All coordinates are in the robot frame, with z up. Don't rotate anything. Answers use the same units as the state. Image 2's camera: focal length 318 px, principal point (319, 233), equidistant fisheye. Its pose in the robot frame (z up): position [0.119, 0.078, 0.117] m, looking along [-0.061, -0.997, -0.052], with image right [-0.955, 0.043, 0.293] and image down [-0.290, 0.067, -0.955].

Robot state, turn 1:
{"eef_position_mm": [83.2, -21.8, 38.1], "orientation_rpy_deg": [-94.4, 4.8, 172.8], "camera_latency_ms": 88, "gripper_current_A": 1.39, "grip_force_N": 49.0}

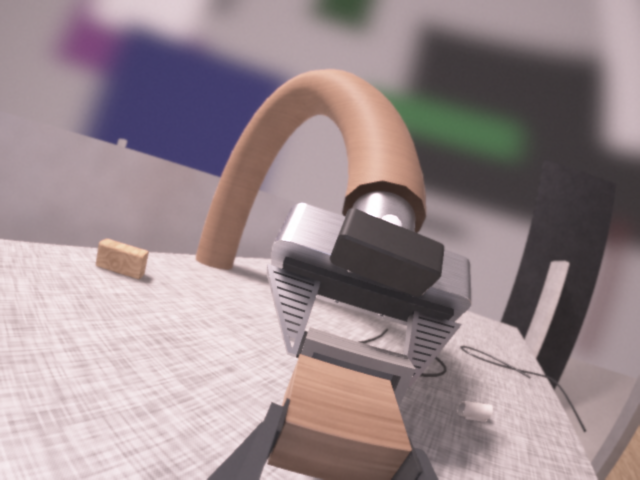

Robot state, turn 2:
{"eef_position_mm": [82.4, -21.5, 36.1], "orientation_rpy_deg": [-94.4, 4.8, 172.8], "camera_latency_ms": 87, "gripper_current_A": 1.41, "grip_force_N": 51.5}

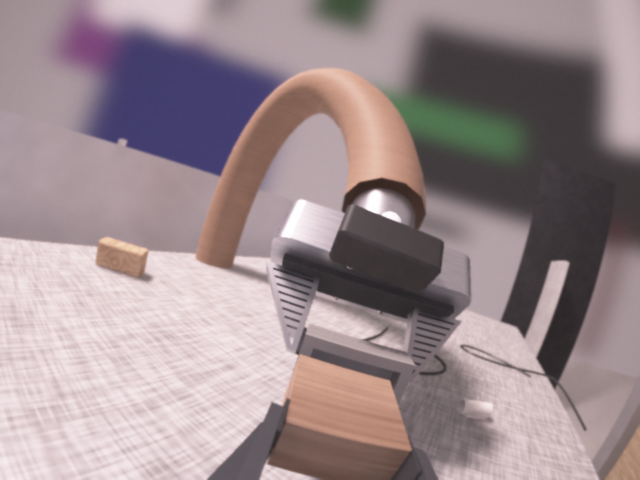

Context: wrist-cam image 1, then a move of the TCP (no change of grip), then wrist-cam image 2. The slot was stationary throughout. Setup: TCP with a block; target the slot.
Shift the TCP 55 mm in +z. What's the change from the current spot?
[0.0, 0.0, 55.0]
